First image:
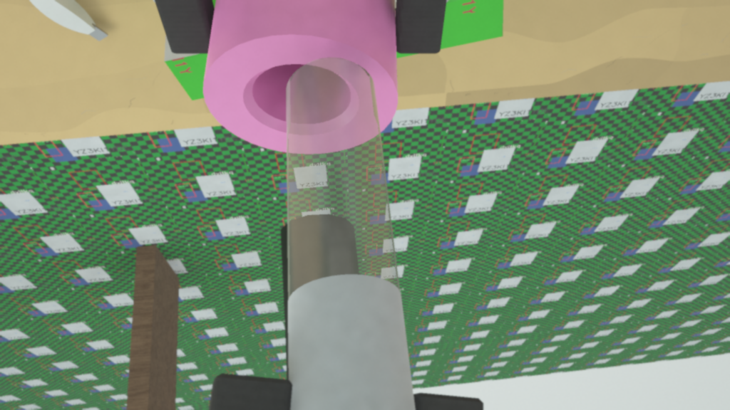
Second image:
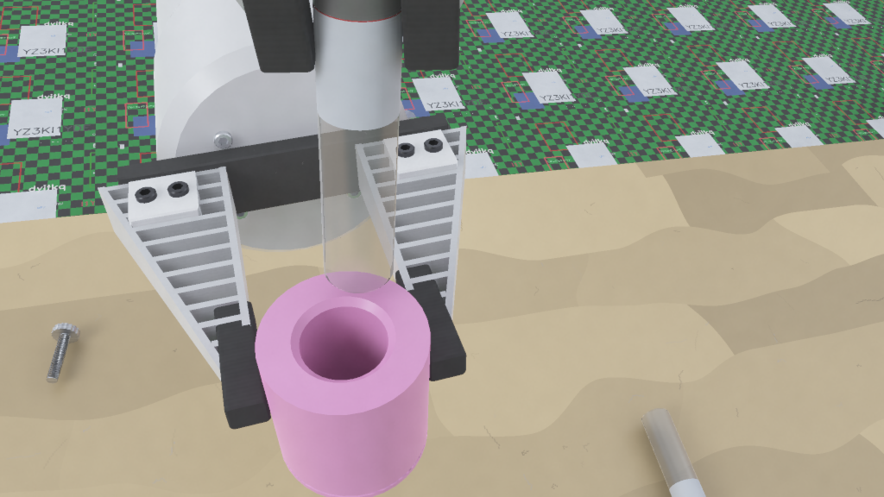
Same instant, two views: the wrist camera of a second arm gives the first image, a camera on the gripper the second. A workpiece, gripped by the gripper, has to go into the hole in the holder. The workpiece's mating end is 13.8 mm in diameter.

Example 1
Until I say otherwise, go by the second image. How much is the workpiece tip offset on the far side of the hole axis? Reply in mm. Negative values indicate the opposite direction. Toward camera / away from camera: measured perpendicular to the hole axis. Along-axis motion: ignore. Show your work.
The second image: tip at (358, 272), hole at (343, 337)
The first image: tip at (330, 87), hole at (301, 102)
Let g be the gap along the axis, d the offset away from the second image's camera, and s the offset to the right in the second image
s ≈ 4.2 mm
In the second image it looks 12.6 mm out along the axis: 0.58 g + 0.82 d - 0.02 s = 12.6
In the first image it looks -2.6 mm out along the axis: 0.8 g - 0.6 d + 0.01 s = -2.6
Solving: g = 5.4 mm, d = 11.6 mm
=> +11.6

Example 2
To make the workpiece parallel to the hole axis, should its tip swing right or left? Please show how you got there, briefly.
Tip at (358, 272)
50 mm back along its center line: (358, 36)
If it were straight, that would be at (341, 59)
The difference has a component of 20.1 px right
At about 6.51 px/mm, that's 20.1 / 6.51 = 3.1 mm
Its back end leans asin(3.1 / 50) = 4° that way, so its tip points left
=> right

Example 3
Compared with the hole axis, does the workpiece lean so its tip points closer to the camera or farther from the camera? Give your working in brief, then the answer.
If it were straight, the workpiece would be seen about 40° from end-on
It's seen about 48° from end-on
Its back end leans 48 - 40 = 8° farther from the camera, so its tip points closer to the camera
=> closer

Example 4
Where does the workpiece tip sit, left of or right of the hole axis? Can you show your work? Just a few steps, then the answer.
Tip at (358, 272), hole at (343, 337)
Gap along the axis ≈ 5.4 mm
Pushed straight in, it lands at (360, 289)
Its miss has a component of 21.2 px right
Scale that way ≈ 5.04 px/mm
Offset = 21.2 / 5.04 = 4.2 mm
=> right
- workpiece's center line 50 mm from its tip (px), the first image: (351, 406)
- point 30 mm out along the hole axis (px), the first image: (292, 259)
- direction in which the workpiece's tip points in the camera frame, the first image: [-0.08, -0.82, 0.57]
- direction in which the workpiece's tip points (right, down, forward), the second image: [-0.07, 0.76, 0.64]
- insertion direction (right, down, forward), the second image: [-0.03, 0.66, 0.75]
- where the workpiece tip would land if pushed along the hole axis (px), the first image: (331, 60)
